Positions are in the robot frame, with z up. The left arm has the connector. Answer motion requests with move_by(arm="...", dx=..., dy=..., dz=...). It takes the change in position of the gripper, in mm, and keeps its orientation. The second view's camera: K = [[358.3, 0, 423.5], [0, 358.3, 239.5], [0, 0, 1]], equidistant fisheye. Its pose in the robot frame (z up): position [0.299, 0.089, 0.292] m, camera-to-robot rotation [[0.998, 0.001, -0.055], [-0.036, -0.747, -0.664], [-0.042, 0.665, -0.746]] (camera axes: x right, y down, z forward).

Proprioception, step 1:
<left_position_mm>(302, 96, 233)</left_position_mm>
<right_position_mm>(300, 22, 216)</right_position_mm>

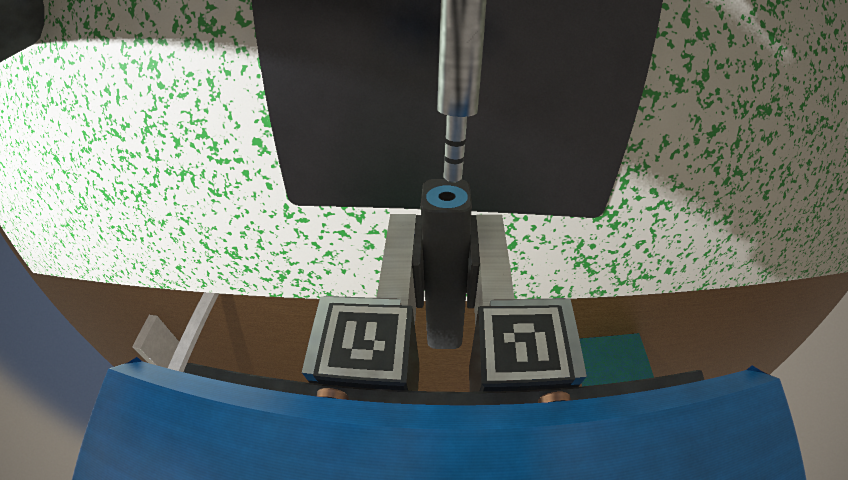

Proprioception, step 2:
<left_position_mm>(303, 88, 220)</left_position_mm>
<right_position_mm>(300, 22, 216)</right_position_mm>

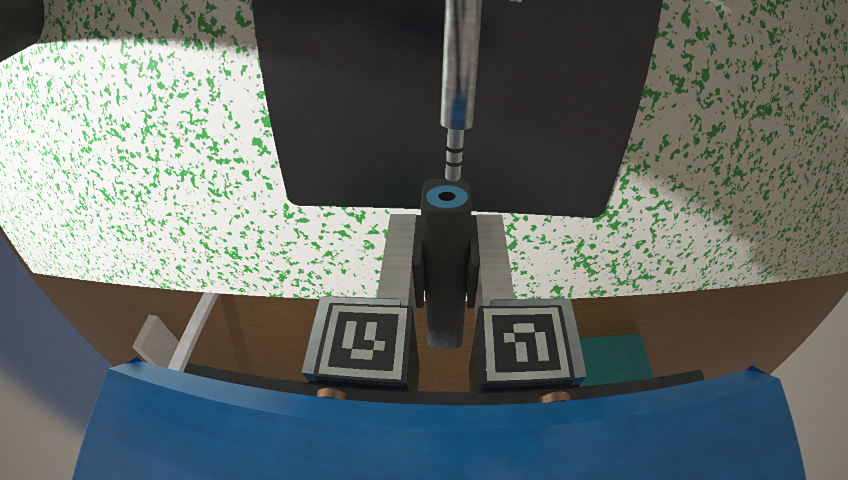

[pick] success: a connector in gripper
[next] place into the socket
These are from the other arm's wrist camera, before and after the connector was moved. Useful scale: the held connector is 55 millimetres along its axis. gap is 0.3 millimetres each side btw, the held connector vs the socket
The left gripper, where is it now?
(303, 88, 220)
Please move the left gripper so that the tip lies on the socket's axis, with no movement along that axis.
move_by(arm="left", dx=-1, dy=0, dz=1)
